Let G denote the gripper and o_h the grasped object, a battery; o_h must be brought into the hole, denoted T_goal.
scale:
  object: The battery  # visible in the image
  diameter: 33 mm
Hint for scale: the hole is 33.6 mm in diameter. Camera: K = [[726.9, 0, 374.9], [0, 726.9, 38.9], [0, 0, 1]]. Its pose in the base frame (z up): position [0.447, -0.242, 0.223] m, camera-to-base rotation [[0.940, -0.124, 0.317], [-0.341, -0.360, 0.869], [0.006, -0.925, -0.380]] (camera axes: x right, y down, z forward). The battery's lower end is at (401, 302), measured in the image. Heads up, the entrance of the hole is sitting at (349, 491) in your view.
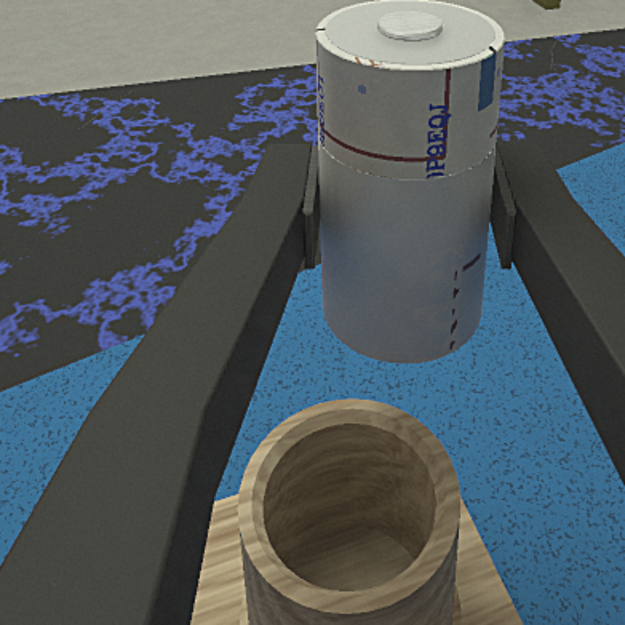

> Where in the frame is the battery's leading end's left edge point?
(322, 301)

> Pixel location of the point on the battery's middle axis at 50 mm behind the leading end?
(408, 85)

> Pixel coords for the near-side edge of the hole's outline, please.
(345, 584)

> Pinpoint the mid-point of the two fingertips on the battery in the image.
(403, 170)

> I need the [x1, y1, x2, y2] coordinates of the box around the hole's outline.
[262, 416, 436, 583]

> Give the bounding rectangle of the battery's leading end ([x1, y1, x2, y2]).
[322, 250, 481, 364]

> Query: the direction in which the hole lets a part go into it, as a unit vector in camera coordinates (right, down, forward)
[-0.01, 0.92, 0.38]

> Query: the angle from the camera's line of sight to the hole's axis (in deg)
36°

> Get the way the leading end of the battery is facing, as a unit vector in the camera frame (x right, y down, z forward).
[-0.01, 0.92, 0.38]

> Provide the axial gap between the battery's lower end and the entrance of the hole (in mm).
26.7 mm

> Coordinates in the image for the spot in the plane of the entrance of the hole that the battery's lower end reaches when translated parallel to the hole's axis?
(399, 397)

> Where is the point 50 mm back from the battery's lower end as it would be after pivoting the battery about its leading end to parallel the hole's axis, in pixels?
(407, 85)

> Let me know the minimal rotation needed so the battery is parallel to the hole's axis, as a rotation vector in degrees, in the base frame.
[0, 0, 0]

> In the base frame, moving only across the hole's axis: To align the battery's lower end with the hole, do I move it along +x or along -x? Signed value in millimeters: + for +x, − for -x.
-17.1

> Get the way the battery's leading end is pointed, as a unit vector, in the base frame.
[0.00, 0.00, -1.00]

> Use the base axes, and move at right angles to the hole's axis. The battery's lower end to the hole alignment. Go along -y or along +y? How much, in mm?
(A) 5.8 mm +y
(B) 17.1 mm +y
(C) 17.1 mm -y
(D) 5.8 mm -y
C

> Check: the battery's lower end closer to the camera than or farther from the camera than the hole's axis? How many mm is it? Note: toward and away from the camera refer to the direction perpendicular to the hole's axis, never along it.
farther, 22.0 mm
